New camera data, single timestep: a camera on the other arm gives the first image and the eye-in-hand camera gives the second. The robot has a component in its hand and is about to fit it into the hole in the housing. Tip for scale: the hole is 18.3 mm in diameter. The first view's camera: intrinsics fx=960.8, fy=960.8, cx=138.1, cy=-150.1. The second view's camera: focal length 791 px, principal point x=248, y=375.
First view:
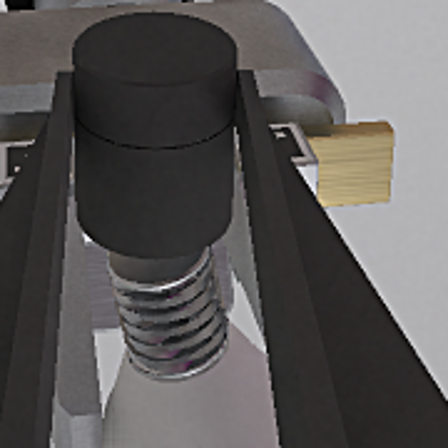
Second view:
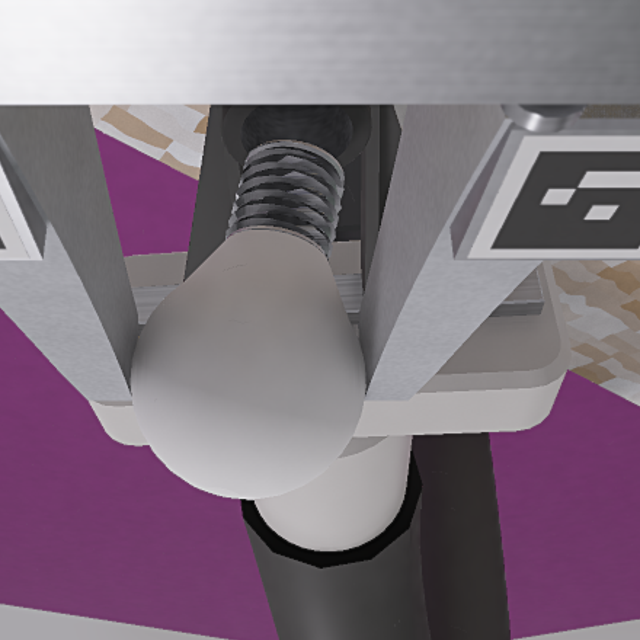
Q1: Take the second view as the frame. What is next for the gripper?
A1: Swing the component's tail end 12° to the right, pivoting on its leading end. Move the component 2.0 mm nearer to the camera. Then slide it straight in.

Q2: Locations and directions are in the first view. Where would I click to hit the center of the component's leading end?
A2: x=157, y=248

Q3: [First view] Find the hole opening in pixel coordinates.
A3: x=154, y=209

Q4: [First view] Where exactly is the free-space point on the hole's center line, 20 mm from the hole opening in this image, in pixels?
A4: x=153, y=318

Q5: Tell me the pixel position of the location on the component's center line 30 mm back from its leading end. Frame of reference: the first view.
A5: x=194, y=406

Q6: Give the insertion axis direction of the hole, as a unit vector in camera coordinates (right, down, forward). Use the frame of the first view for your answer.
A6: [0.00, -0.97, -0.25]

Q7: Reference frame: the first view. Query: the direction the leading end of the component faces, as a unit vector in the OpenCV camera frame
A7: [-0.21, -0.95, -0.24]

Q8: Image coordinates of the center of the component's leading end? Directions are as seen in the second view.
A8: x=295, y=170

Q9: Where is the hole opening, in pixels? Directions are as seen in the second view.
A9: x=296, y=135

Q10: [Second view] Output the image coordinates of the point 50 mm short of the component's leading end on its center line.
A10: x=229, y=463

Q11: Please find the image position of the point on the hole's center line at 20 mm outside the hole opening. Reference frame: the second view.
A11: x=299, y=239

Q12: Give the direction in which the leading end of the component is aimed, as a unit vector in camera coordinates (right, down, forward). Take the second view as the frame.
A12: [0.20, -0.91, 0.36]

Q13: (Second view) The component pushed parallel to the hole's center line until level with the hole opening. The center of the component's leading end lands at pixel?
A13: x=294, y=143

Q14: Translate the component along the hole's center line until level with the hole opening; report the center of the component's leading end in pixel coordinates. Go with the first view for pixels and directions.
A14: x=157, y=217

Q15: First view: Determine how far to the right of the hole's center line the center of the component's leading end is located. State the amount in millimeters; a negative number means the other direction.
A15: 0.5
